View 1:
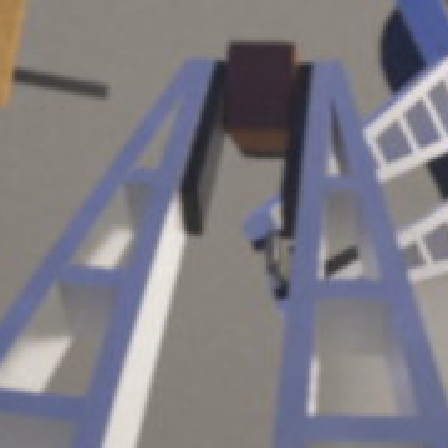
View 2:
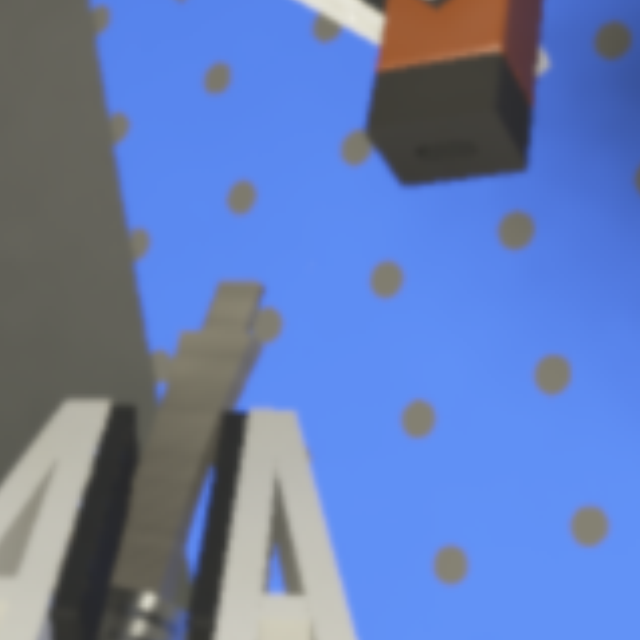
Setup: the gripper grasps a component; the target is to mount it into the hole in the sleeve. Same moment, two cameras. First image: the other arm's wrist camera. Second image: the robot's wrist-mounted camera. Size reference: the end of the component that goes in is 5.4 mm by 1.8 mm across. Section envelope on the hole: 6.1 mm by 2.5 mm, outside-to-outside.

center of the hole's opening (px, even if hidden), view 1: [273, 119]
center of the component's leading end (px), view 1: [269, 245]
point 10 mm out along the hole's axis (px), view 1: [278, 130]
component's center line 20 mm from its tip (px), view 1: [282, 264]
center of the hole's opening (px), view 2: [446, 150]
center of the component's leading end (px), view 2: [242, 284]
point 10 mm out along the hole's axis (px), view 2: [433, 238]
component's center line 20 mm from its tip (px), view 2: [174, 467]
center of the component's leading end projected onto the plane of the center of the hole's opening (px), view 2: [264, 183]
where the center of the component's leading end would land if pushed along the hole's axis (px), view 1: [263, 240]
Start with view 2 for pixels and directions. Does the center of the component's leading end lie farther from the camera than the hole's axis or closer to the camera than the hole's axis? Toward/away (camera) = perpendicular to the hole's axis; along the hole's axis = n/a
farther
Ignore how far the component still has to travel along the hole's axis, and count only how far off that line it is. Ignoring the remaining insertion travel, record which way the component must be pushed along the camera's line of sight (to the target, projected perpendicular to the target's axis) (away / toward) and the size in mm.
Toward, 11.2 mm
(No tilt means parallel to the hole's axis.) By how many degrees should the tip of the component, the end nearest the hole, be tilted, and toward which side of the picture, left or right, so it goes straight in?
8° to the left
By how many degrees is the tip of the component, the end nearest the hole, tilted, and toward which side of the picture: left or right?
8° to the right
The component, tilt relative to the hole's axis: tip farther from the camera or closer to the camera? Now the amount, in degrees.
2° closer
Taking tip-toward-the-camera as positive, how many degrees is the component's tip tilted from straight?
2 degrees
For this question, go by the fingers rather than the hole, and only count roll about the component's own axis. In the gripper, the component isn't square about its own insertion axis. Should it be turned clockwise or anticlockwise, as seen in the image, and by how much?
clockwise, 26°
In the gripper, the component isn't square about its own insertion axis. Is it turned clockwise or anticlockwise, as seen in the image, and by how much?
anticlockwise, 26°
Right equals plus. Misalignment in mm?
-17.0 mm
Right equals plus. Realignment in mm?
17.0 mm
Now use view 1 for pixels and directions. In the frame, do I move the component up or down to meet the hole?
up
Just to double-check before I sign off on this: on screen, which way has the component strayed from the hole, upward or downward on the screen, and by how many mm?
Downward, 20.3 mm
